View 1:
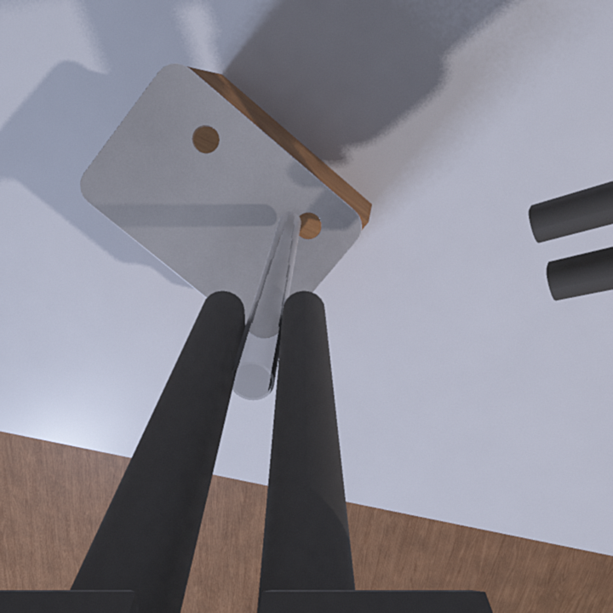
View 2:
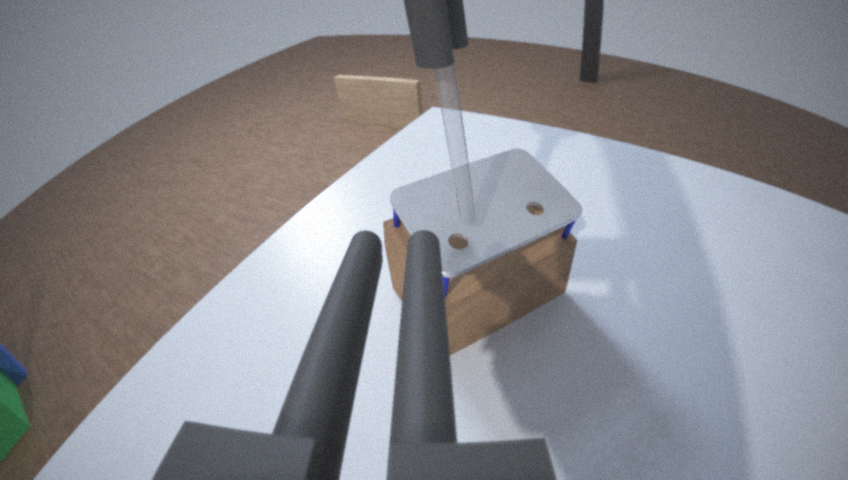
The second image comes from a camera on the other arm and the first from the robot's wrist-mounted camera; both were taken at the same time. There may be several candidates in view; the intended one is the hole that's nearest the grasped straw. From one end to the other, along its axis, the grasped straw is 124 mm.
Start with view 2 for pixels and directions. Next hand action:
Tilt the grasped straw's rear end 14 degrees right and 4 degrees closer to the camera, pivoting on its tip. Move the grasped straw 3 mm left and 7 mm closer to the camera. Then push it straight in.
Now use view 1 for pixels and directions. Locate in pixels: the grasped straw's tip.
[289, 222]
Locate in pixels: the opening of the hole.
[308, 225]
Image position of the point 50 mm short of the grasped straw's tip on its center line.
[280, 261]
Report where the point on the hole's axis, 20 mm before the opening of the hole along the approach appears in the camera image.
[308, 227]
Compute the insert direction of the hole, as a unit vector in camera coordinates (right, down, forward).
[0.01, -0.17, 0.98]
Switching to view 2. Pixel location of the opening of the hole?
[458, 241]
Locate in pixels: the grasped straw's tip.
[467, 218]
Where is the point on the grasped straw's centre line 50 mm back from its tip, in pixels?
[456, 143]
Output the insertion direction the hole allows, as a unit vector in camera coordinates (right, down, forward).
[-0.04, 0.62, 0.79]
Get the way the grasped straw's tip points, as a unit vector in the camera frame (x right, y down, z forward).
[0.18, 0.70, 0.70]
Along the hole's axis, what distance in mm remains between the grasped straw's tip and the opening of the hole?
12 mm
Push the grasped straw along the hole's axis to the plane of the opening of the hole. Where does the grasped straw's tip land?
[465, 232]
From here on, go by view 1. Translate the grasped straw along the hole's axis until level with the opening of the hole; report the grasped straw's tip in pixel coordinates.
[290, 221]
